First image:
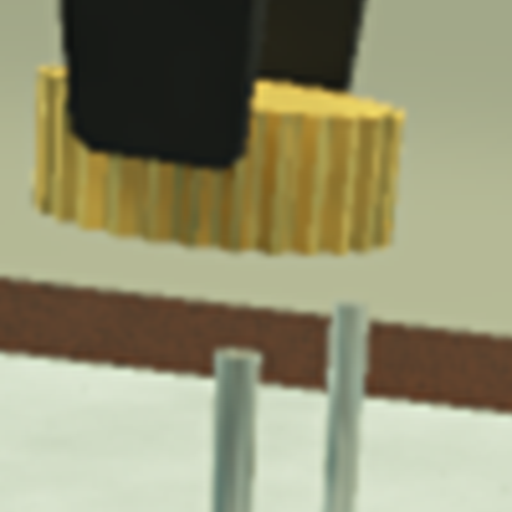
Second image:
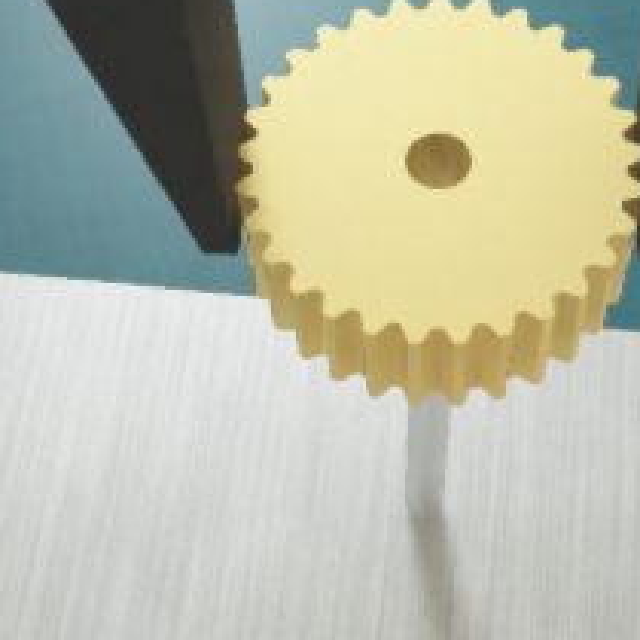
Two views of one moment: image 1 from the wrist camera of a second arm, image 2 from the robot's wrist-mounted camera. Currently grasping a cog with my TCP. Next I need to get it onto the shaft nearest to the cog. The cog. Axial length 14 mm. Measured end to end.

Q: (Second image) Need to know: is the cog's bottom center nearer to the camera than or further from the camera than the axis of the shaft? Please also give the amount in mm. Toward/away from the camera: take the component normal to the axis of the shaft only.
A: further, 2.9 mm
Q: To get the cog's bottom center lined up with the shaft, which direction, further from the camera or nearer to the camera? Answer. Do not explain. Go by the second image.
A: nearer
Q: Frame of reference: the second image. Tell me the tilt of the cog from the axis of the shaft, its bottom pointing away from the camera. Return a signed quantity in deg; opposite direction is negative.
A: 2
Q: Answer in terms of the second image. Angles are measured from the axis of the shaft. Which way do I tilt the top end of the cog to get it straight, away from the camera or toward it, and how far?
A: Away from the camera, 2 degrees
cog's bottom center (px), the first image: (216, 221)
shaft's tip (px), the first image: (237, 353)
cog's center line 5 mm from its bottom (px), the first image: (219, 176)
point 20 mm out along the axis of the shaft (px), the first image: (244, 176)
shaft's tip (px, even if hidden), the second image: (435, 327)
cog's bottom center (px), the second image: (437, 233)
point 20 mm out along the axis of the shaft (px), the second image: (442, 231)
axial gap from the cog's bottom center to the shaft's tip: 14.8 mm
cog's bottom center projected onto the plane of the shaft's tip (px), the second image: (432, 304)
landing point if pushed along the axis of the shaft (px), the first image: (212, 351)
